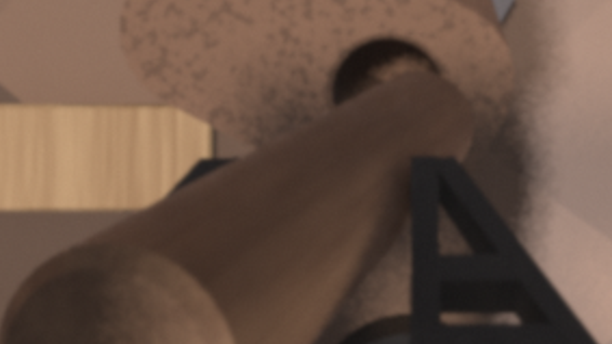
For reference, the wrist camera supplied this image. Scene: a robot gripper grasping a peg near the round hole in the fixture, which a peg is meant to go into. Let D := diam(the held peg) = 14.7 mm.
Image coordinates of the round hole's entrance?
(387, 94)

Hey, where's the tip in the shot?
(421, 124)

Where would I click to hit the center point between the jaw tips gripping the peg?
(329, 172)

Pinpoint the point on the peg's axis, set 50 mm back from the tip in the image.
(305, 218)

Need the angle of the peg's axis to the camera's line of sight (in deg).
15°

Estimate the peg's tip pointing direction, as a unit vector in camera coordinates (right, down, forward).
[0.20, -0.04, 0.98]

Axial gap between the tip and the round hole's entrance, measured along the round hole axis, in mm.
1.7 mm

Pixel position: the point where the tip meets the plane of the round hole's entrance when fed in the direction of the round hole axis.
(421, 120)

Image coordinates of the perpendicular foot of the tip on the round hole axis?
(387, 97)

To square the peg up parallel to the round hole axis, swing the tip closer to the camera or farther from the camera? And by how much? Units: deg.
closer, 8°

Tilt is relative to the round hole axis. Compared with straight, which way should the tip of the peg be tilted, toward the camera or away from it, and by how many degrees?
Toward the camera, 8°

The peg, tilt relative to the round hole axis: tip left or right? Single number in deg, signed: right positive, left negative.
12

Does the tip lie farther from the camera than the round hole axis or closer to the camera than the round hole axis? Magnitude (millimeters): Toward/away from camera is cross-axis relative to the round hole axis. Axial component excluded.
farther, 3.4 mm
